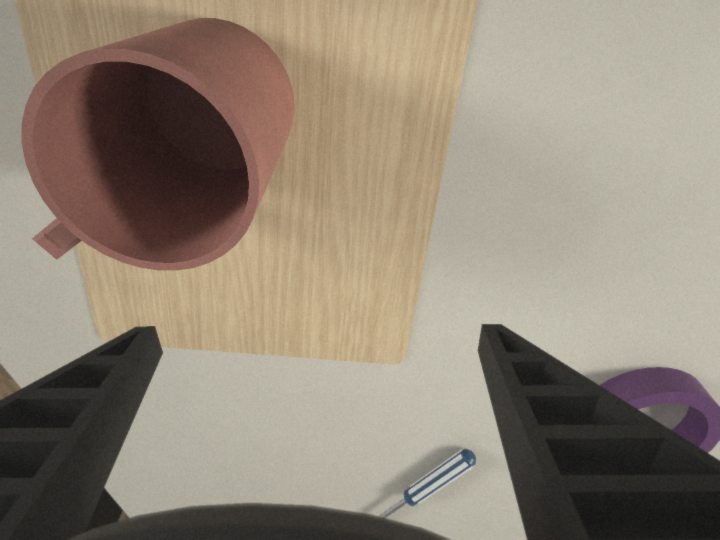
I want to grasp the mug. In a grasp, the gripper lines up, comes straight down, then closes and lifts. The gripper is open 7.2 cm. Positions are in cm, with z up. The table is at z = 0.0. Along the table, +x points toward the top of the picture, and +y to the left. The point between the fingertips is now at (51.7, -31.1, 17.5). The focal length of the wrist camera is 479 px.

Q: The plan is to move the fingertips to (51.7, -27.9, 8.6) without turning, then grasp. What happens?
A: It's held firmly, and lifts cleanly.
